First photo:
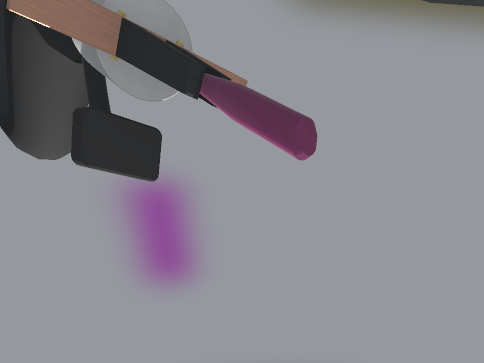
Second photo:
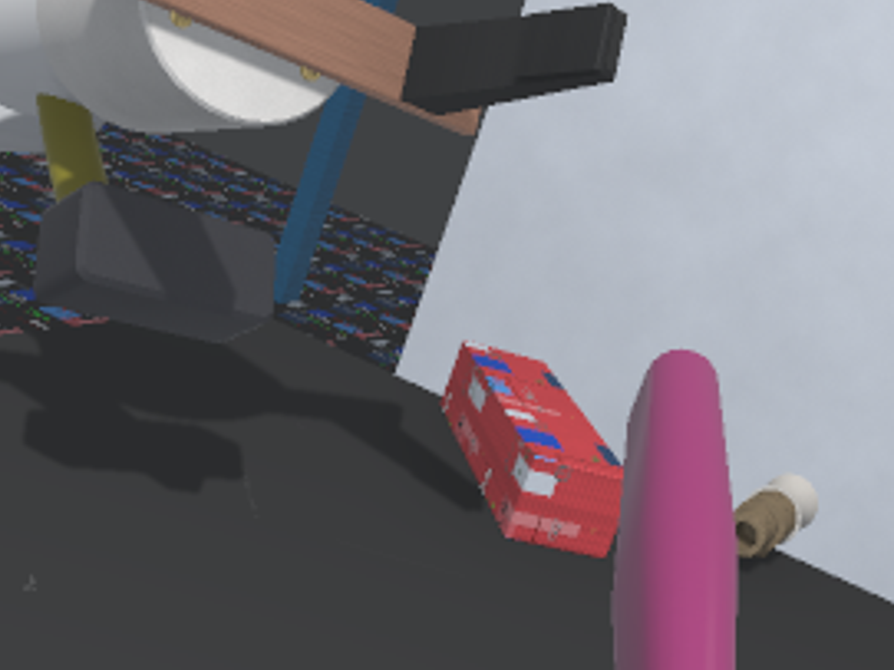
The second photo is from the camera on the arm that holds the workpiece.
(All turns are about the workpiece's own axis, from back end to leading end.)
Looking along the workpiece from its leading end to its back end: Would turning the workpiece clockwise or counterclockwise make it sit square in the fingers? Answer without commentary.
clockwise
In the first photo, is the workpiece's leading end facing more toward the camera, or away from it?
toward
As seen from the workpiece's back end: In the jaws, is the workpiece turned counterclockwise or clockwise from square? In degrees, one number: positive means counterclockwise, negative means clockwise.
-21
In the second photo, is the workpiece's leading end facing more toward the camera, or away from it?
away
